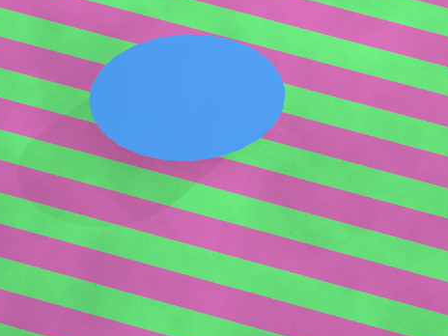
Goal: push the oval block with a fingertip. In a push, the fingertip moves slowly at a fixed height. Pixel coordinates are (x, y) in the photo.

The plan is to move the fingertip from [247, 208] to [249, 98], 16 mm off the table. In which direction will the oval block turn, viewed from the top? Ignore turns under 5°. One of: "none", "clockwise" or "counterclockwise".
counterclockwise
